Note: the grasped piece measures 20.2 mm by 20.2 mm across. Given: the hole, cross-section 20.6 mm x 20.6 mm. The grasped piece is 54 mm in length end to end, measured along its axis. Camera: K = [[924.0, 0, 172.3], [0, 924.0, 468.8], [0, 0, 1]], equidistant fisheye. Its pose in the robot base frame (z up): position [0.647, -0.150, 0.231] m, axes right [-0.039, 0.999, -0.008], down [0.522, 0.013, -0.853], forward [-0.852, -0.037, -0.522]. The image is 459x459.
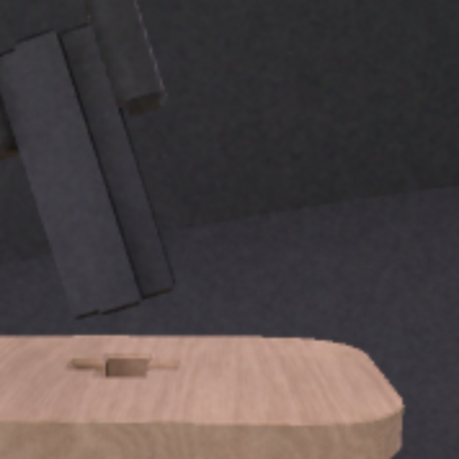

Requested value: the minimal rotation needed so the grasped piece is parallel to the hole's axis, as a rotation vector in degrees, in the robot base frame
[-17, 1, -4]
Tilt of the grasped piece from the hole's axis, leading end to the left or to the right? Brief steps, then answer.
Leading end at (126, 303)
50 mm back along its center line: (49, 60)
If it were straight, that would be at (125, 46)
The difference has a component of 76.7 px to the left
At about 5.26 px/mm, that's 76.7 / 5.26 = 14.6 mm
Its back end leans asin(14.6 / 50) = 17° that way, so its leading end points to the right
Final answer: right
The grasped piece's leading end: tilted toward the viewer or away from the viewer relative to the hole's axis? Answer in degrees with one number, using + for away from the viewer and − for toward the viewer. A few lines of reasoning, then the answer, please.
If it were straight, the grasped piece would be seen about 81° from end-on
It's seen about 84° from end-on
Its back end leans 84 - 81 = 3° away from the viewer, so its leading end points toward the viewer
Final answer: -3
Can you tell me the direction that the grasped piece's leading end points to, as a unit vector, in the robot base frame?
[0.22, 0.29, -0.93]
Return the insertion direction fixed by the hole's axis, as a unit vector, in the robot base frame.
[0.22, 0.00, -0.98]
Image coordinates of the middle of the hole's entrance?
(124, 364)
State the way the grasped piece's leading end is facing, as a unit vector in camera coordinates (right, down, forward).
[0.29, 0.91, 0.29]
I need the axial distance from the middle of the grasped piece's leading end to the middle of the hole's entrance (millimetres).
11.9 mm
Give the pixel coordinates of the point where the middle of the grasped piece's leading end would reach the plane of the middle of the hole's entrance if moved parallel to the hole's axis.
(127, 362)
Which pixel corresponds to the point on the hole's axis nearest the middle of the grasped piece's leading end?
(123, 304)
